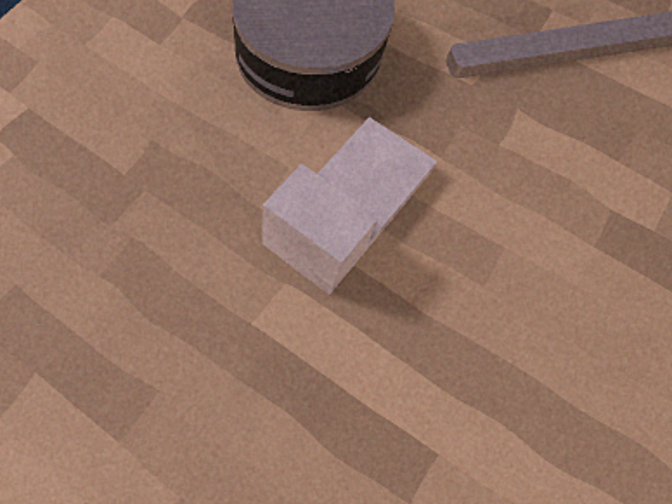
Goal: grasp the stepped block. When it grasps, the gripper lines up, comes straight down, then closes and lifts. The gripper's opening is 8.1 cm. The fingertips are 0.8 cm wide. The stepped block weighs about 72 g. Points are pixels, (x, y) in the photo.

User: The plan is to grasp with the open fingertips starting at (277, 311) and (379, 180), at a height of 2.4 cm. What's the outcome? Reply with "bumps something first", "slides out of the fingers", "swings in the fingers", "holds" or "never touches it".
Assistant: holds
